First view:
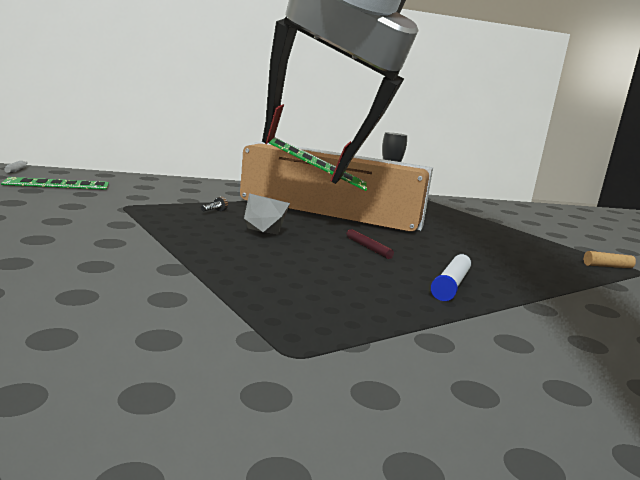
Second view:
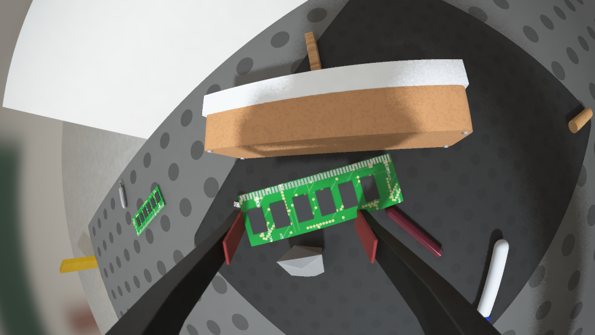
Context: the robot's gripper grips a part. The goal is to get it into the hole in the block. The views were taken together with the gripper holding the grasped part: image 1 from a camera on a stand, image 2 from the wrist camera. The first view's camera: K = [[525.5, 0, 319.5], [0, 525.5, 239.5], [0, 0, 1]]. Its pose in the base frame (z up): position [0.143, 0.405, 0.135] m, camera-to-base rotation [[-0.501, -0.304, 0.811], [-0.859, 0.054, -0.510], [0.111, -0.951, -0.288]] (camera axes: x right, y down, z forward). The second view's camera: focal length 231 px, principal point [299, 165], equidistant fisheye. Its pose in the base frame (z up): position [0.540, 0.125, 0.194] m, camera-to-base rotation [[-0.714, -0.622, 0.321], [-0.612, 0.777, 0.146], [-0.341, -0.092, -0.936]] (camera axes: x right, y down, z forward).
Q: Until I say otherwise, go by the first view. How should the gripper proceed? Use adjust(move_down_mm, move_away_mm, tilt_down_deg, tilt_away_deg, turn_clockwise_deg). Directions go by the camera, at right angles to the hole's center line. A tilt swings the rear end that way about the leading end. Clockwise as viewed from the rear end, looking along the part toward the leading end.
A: adjust(5.9, 5.7, -10, 12, -20)
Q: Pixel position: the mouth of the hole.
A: [324, 165]
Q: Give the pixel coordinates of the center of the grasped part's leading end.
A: [320, 160]
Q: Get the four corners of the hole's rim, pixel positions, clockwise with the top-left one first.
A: [280, 156], [370, 171], [370, 174], [280, 159]
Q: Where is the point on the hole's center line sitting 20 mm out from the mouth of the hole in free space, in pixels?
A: [317, 167]
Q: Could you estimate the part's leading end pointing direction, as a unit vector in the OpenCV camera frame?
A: [0.07, -0.34, 0.94]
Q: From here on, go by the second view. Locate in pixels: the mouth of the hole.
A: [314, 141]
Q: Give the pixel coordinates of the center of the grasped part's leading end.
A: [315, 174]
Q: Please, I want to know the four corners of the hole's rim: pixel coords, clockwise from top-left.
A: [249, 146], [390, 135], [390, 136], [251, 147]
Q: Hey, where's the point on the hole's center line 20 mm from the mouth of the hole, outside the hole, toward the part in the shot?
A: [315, 172]
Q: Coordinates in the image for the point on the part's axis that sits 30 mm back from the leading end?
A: [329, 222]
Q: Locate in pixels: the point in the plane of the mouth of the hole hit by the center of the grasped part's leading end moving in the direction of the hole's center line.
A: [315, 138]
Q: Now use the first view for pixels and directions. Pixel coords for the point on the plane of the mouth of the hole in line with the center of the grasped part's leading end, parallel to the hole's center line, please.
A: [327, 157]
